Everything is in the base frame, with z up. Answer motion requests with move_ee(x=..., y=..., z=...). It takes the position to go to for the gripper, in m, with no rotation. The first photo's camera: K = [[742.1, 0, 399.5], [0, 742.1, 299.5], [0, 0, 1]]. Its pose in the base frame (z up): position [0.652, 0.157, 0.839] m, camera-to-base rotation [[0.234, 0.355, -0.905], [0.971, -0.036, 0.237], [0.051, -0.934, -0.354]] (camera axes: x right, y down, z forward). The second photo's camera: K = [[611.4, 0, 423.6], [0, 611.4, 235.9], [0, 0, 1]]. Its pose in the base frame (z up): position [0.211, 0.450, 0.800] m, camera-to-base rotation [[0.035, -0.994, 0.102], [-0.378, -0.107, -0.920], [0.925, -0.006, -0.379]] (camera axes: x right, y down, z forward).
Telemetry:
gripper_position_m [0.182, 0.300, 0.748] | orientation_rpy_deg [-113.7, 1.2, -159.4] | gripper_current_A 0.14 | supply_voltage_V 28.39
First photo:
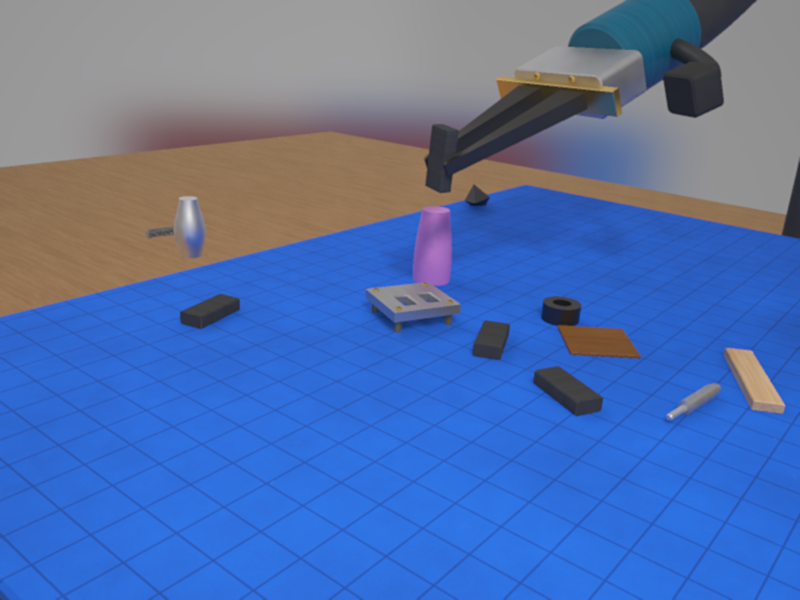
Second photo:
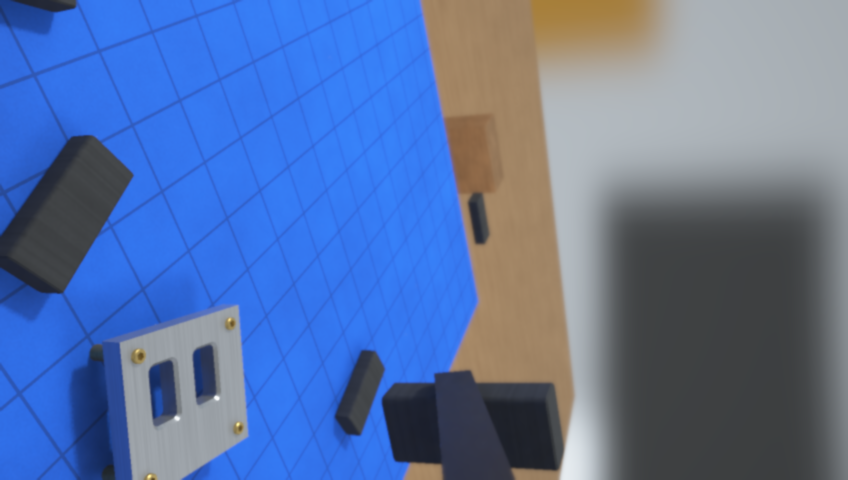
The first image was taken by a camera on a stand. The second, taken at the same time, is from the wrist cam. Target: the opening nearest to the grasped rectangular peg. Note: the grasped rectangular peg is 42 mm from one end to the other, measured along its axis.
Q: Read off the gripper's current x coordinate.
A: 0.182
